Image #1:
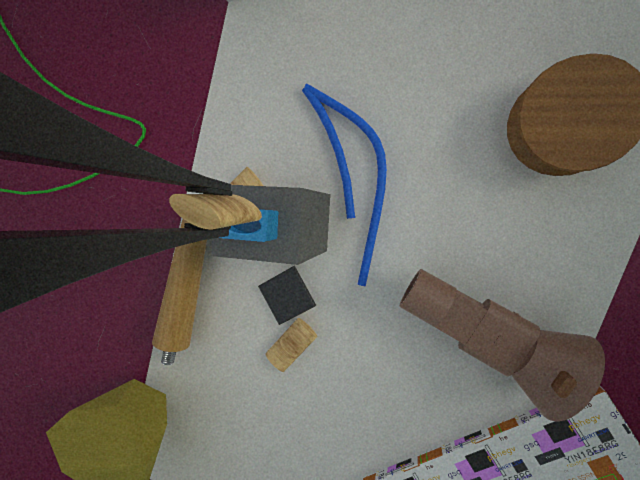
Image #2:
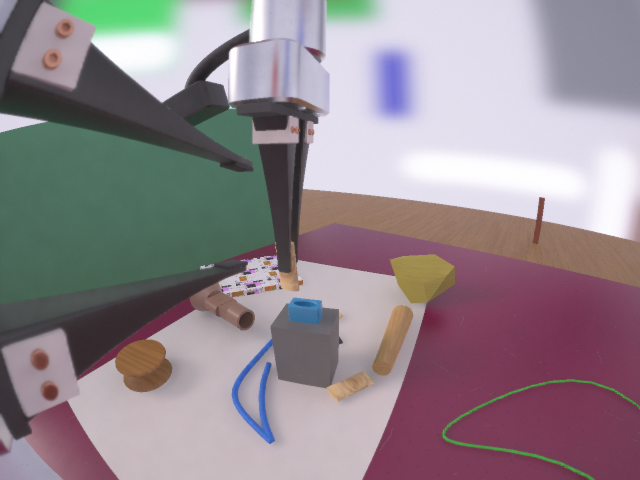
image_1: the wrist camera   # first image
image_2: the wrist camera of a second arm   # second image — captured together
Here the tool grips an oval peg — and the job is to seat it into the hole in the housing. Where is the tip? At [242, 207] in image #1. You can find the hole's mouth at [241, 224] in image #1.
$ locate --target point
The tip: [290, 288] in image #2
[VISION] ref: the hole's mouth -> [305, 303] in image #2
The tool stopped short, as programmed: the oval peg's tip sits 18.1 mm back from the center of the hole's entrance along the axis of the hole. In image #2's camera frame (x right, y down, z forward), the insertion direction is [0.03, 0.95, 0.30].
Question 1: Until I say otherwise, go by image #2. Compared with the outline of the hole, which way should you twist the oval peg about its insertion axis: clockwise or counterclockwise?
Twist it counterclockwise.
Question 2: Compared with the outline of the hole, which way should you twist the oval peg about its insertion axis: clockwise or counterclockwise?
Twist it counterclockwise.
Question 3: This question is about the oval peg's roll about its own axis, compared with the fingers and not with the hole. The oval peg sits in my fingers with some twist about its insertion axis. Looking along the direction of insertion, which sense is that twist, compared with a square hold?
Clockwise
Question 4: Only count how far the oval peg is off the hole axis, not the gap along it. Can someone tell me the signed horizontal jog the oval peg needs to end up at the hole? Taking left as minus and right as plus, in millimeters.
+11.8 mm
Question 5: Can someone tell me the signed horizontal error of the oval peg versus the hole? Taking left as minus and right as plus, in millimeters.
-11.8 mm
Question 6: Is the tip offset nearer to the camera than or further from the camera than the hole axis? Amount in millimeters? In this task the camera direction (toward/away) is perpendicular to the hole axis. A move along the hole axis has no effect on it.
nearer, 4.9 mm
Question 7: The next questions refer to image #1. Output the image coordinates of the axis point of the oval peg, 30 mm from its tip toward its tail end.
[207, 210]
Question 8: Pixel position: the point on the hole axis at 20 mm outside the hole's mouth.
[220, 225]
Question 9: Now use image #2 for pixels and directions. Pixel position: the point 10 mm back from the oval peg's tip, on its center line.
[288, 276]
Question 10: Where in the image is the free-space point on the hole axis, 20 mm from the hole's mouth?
[304, 282]
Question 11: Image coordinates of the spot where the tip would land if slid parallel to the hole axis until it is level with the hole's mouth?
[291, 307]
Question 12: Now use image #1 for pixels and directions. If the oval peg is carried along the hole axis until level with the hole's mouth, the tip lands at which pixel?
[259, 208]
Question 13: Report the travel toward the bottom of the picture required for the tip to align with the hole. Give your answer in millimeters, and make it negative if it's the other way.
+7.9
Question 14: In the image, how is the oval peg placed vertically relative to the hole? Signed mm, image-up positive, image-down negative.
+7.9 mm
